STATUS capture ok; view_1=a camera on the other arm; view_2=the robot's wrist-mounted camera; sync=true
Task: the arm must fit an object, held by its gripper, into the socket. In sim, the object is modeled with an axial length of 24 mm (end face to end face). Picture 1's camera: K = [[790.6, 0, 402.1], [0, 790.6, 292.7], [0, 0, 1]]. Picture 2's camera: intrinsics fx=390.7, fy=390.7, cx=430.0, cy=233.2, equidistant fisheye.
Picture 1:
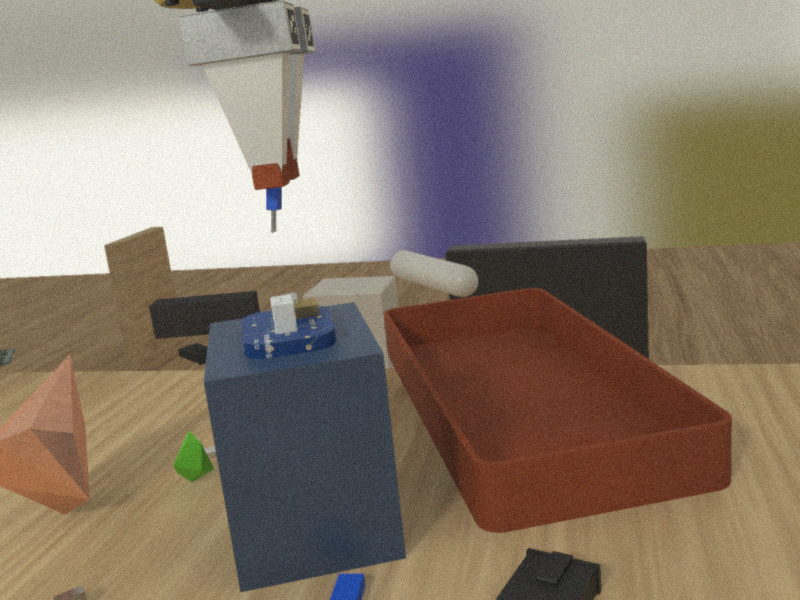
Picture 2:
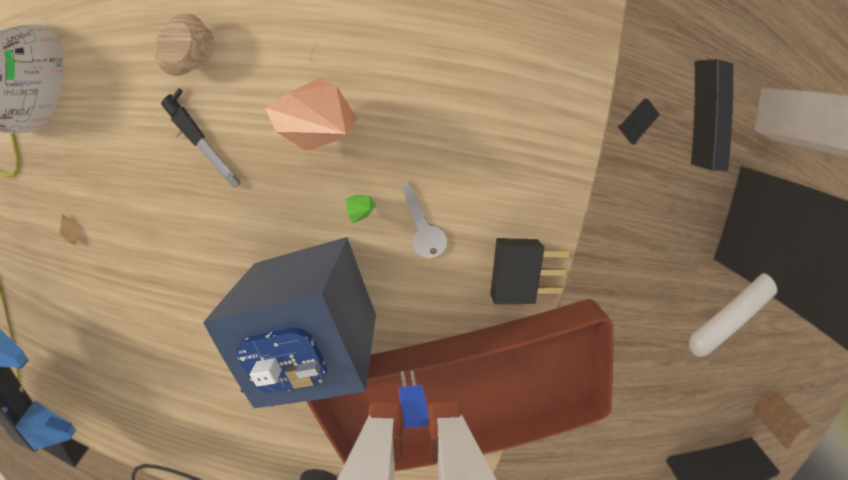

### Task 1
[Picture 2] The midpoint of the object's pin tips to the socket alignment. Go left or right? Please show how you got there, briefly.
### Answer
Leading end at (407, 372), socket at (262, 379)
Gap along the axis ≈ 11.1 mm
Pushed straight in, it lands at (407, 354)
Its miss has a component of 134.4 px right
Scale that way ≈ 2.46 px/mm
Offset = 134.4 / 2.46 = 54.6 mm
Answer: left
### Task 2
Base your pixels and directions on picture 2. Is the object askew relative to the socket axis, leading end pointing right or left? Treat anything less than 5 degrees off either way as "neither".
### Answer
left
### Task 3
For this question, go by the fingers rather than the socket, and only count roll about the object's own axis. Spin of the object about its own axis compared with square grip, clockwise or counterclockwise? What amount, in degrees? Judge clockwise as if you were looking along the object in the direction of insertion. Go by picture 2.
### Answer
1 degree clockwise
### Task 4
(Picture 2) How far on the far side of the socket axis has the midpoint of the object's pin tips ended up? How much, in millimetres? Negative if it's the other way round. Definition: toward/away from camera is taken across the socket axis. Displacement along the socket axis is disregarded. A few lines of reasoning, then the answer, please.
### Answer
Picture 2: leading end at (407, 372), socket at (262, 379)
Picture 1: leading end at (273, 232), socket at (281, 299)
Let g be the gap along the axis, d the offset away from picture 2's camera, and s the offset to the right in picture 2
s ≈ 54.7 mm
In picture 2 it looks -24.8 mm out along the axis: 0.71 g + 0.69 d - 0.15 s = -24.8
In picture 1 it looks 26.9 mm out along the axis: 0.97 g - 0.14 d + 0.21 s = 26.9
Solving: g = 10.8 mm, d = -35.2 mm
Answer: -35.2
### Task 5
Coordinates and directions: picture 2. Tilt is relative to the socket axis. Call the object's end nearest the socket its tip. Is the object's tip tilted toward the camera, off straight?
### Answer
Yes.
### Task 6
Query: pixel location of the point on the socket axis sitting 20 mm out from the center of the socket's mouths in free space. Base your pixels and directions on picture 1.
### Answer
(273, 238)
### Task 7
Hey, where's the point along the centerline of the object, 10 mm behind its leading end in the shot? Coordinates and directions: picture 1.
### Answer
(273, 207)
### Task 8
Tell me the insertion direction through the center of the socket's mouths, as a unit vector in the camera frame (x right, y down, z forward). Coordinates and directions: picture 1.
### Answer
[0.10, 0.96, 0.26]
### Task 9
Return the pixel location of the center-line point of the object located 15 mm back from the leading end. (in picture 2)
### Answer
(412, 402)
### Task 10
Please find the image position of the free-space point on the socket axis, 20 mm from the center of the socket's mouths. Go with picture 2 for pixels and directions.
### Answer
(248, 410)
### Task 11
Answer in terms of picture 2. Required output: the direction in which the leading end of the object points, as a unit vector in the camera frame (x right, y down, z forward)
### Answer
[-0.17, -0.44, 0.88]
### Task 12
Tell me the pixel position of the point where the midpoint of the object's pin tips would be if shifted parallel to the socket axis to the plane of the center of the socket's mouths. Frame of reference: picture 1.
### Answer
(277, 259)
